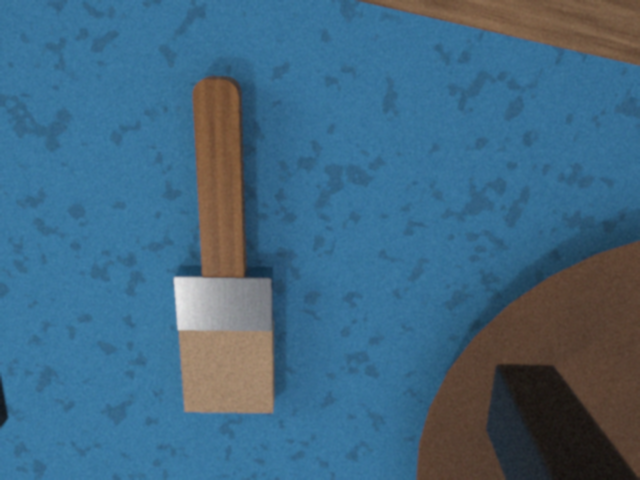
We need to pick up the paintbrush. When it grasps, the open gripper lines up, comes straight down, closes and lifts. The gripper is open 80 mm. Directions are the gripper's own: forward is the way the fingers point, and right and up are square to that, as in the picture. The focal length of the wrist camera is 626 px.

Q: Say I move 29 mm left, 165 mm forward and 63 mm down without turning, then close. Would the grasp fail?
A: No.

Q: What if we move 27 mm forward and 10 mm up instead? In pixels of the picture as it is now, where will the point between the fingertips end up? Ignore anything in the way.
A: (261, 271)
